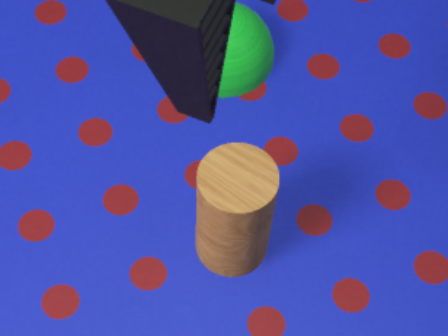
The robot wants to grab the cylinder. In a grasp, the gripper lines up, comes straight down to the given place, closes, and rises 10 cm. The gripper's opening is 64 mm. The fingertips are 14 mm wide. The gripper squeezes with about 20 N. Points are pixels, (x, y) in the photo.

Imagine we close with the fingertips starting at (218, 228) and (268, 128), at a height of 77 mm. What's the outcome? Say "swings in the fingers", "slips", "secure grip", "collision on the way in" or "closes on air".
closes on air
